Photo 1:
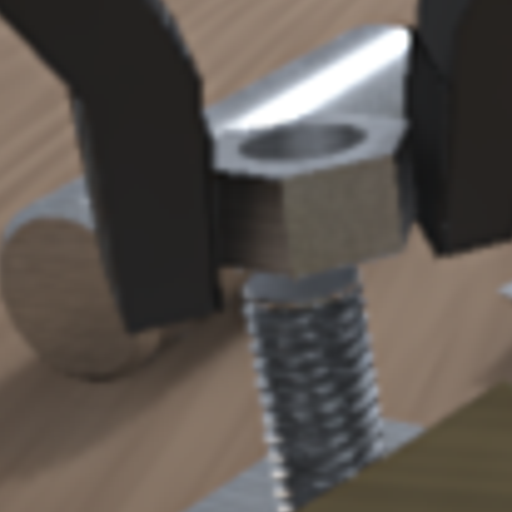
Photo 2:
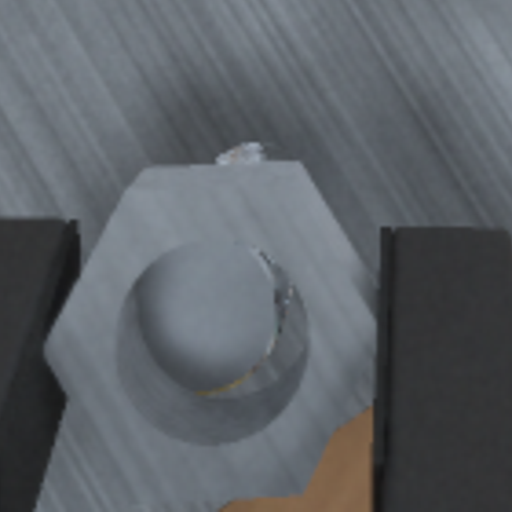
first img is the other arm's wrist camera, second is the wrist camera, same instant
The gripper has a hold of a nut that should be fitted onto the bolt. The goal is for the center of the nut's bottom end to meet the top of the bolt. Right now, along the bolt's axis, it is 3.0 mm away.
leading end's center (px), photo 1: [314, 240]
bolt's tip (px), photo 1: [301, 278]
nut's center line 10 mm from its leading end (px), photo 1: [302, 144]
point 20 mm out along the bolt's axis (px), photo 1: [273, 83]
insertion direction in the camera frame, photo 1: [0.09, 0.95, 0.29]
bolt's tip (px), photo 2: [201, 312]
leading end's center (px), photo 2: [226, 303]
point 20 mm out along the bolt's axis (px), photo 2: [158, 397]
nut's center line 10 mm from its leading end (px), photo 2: [212, 340]
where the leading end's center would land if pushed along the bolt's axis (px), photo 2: [231, 292]
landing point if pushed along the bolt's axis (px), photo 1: [318, 269]
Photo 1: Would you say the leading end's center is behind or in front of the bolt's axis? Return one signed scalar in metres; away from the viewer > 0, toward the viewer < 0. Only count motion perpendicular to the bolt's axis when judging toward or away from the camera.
0.0019
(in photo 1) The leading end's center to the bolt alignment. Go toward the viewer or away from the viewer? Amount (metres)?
0.0019 m toward
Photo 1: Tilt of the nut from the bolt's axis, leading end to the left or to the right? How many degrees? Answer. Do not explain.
1.2 deg left
